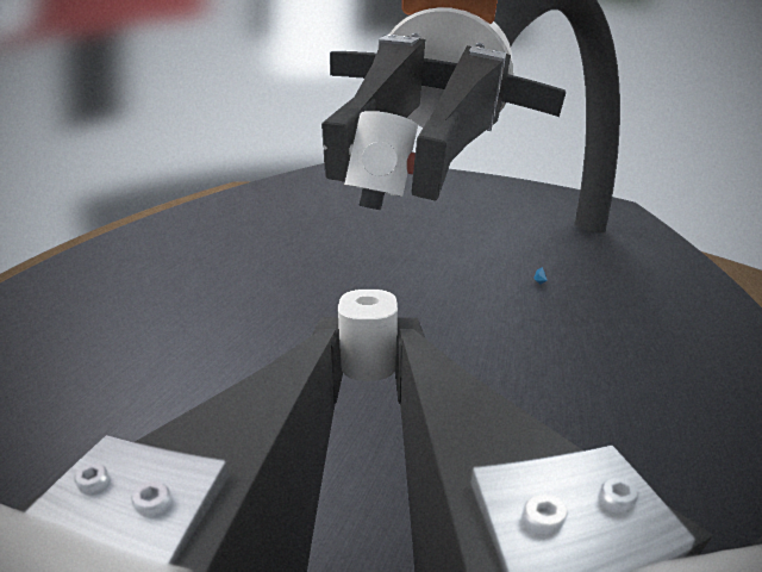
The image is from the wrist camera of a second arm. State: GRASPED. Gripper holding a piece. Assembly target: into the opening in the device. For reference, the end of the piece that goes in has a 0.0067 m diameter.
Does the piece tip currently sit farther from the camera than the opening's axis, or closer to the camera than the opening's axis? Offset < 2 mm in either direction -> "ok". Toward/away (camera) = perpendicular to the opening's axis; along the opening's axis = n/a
Farther
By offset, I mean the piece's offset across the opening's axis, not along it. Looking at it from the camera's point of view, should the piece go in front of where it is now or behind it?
front
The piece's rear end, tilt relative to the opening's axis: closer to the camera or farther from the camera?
Farther
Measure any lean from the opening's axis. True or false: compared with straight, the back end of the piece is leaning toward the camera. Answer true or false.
false
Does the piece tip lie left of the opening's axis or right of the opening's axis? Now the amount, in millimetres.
Right, 0.9 mm
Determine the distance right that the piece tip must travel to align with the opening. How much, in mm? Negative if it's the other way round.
-0.9
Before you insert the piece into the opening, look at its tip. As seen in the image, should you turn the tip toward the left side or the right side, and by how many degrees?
The right side, 12 degrees
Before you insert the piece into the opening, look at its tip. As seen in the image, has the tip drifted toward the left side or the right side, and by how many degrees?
The left side, 12 degrees
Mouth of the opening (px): (367, 300)
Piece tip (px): (369, 207)
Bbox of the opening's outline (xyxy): [356, 296, 379, 305]
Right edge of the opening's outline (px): (379, 300)
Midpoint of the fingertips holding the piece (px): (379, 160)
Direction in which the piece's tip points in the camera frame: [-0.21, 0.95, 0.23]
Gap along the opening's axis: 28.1 mm
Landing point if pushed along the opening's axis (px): (370, 295)
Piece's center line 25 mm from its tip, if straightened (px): (369, 123)
